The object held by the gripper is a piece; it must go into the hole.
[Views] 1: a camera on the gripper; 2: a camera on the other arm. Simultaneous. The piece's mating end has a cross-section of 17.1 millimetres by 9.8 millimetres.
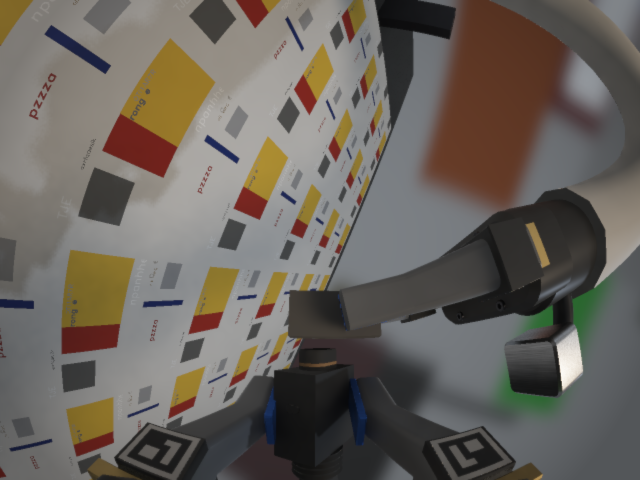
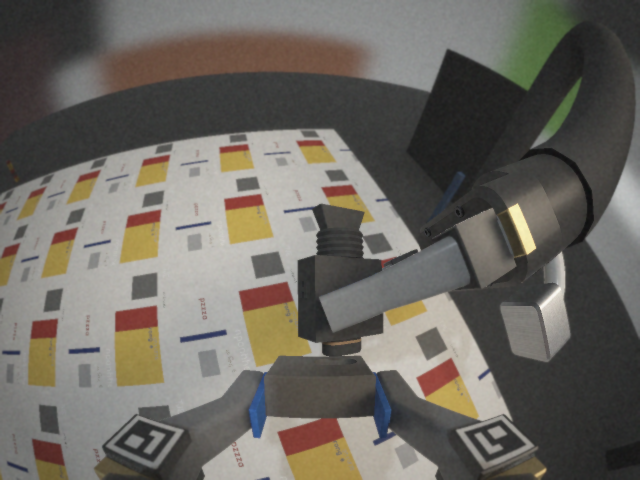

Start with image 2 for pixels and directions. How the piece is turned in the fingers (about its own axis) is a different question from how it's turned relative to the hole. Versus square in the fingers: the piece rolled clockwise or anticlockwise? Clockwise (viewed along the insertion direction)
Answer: anticlockwise

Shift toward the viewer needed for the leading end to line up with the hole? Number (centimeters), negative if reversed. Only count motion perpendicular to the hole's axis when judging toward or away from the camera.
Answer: 0.03

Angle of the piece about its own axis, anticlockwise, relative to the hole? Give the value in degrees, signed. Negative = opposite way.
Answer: 29

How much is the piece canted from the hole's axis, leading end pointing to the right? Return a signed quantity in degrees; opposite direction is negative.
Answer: 1

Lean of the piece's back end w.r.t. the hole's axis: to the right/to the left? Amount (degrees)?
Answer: 1° left

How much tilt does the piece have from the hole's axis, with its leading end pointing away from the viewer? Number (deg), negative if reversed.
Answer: 0
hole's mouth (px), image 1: (318, 338)
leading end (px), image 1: (318, 349)
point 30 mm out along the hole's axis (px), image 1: (318, 415)
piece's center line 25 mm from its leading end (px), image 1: (317, 414)
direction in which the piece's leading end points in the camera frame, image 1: [0.01, -0.93, 0.37]
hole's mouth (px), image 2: (335, 361)
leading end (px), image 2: (341, 352)
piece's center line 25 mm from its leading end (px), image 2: (341, 292)
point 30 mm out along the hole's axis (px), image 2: (335, 289)
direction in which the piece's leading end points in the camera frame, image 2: [0.01, 0.98, -0.21]
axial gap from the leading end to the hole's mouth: 0.38 cm
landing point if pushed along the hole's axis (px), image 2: (341, 361)
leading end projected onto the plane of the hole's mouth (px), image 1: (318, 338)
